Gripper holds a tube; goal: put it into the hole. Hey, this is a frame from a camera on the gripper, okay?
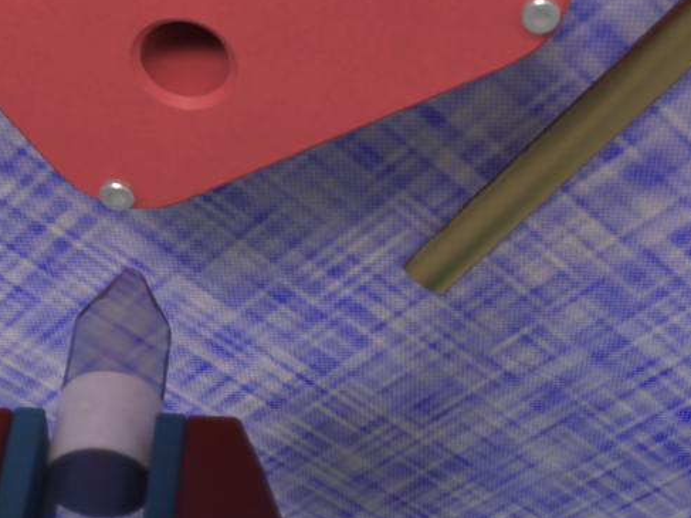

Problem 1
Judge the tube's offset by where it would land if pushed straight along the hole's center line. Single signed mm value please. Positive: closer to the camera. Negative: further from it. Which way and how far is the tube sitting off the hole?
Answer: -0.7

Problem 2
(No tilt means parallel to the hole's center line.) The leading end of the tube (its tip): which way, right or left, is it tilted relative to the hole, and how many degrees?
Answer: Left, 3°

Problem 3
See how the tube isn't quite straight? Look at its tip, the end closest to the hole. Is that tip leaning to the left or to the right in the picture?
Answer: Left

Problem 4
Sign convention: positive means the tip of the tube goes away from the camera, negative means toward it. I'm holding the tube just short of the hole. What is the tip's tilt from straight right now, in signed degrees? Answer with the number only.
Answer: 4

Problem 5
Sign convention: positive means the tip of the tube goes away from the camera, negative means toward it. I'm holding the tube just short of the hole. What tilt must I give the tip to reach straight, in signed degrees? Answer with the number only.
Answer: -4

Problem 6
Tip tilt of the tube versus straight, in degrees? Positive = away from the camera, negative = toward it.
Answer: +4°
